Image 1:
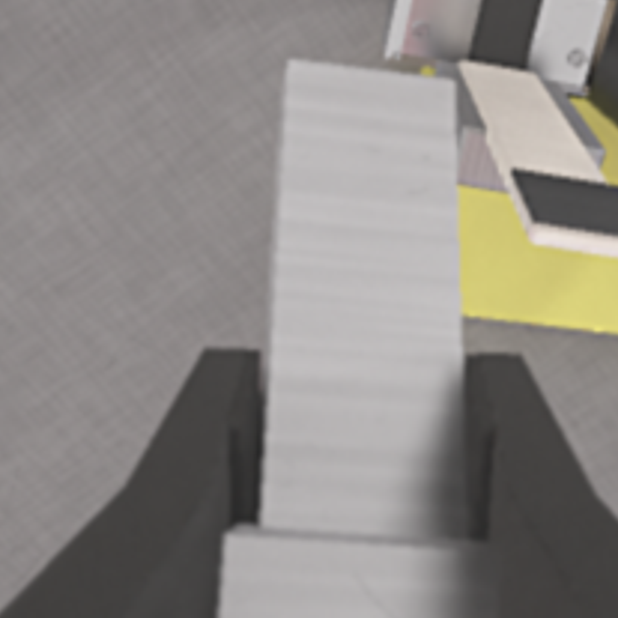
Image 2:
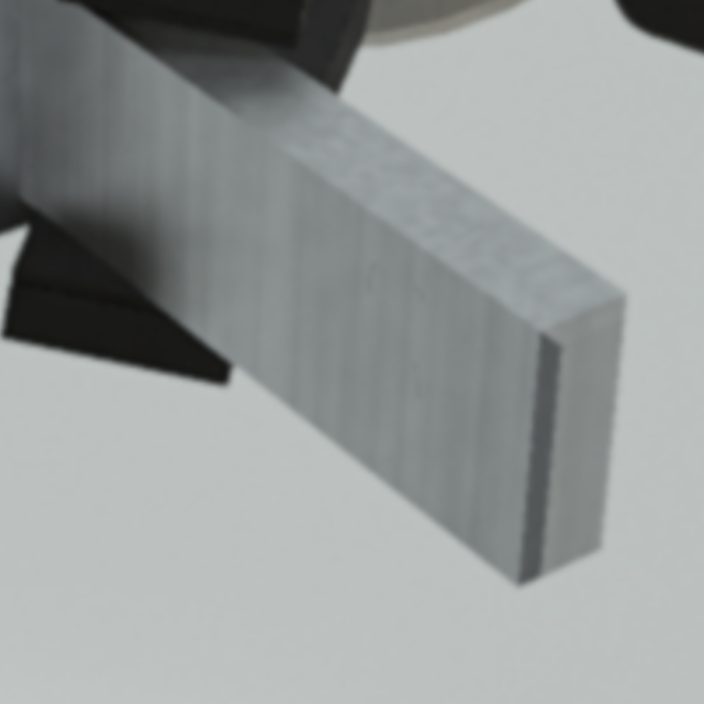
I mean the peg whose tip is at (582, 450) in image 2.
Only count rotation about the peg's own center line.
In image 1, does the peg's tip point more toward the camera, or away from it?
away

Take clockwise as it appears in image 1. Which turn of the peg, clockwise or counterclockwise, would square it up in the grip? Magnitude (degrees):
counterclockwise, 10.8°

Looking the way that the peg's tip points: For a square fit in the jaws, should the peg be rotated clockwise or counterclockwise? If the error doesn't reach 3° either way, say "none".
counterclockwise

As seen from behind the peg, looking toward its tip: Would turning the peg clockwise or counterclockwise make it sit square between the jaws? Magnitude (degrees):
counterclockwise, 10.8°

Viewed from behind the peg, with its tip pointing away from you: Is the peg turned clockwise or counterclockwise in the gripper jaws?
clockwise
